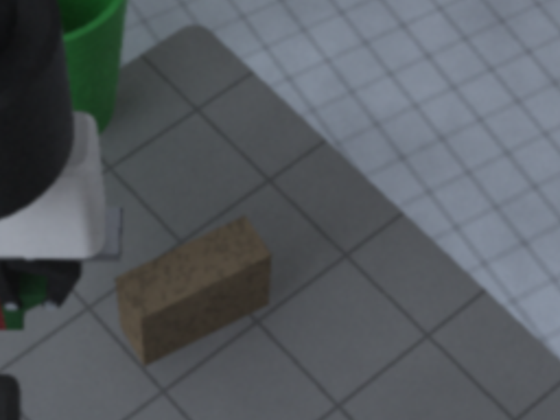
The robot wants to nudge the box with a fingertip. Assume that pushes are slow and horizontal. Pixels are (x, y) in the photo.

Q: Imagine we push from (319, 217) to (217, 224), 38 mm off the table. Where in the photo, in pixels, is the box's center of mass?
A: (194, 291)

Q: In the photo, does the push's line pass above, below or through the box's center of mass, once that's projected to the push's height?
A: Above it

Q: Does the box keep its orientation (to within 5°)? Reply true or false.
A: false
